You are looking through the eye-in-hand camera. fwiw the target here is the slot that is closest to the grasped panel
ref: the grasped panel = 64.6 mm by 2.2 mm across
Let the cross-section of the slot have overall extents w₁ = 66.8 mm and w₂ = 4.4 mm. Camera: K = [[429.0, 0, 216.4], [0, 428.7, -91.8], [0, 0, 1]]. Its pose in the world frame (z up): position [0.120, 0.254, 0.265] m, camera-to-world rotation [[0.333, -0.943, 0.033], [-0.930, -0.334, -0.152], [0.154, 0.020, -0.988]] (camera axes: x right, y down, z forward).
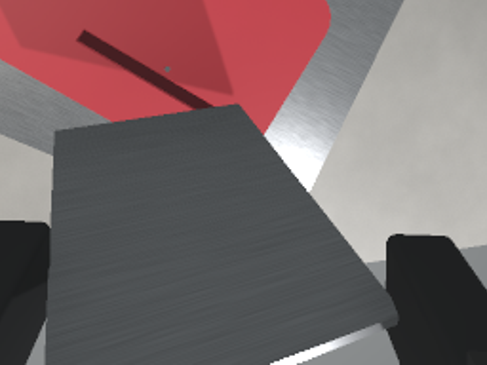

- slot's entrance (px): (159, 81)
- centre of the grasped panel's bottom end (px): (152, 118)
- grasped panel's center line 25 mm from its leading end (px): (169, 162)
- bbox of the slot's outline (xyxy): [77, 30, 236, 129]
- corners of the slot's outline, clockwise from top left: (84, 30), (236, 119), (229, 129), (77, 40)
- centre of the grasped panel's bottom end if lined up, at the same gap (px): (159, 91)
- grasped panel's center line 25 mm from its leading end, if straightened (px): (153, 161)
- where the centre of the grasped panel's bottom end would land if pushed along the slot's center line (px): (152, 107)

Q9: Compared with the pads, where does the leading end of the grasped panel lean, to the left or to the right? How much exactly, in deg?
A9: 21° left

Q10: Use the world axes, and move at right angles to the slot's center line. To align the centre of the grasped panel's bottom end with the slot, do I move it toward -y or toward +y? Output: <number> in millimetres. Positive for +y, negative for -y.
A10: 1.0

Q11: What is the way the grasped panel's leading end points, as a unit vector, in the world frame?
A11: [-0.03, 0.19, -0.98]

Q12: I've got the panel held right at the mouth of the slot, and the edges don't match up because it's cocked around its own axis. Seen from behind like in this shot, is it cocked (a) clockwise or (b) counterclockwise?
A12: b

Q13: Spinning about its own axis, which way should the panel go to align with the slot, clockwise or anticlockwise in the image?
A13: It should go clockwise.

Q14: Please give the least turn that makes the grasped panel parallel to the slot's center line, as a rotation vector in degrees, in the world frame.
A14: [-11, -2, 0]

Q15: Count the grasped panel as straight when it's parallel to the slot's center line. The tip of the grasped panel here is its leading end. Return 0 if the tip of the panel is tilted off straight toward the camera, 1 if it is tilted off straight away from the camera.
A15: 0

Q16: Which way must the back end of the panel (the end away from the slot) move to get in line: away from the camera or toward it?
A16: Toward it

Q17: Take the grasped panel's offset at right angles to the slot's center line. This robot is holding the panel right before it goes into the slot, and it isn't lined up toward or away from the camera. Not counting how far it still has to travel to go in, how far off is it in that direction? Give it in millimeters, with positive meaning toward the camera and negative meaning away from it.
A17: -9.5 mm

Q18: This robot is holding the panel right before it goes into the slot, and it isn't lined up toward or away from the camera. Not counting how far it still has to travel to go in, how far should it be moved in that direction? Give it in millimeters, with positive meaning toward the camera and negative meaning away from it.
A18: +9.5 mm

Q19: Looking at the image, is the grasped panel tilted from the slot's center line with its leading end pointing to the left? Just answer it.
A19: yes

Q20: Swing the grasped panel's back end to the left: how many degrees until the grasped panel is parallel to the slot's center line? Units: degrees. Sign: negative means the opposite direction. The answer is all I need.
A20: 11
